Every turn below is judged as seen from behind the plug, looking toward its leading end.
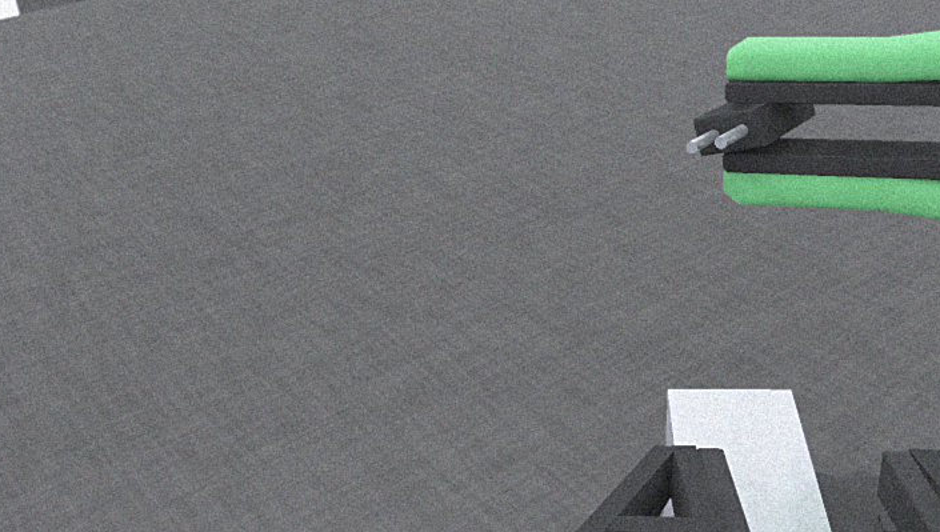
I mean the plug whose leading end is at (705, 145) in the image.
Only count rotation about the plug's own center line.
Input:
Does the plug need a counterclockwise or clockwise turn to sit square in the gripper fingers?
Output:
counterclockwise
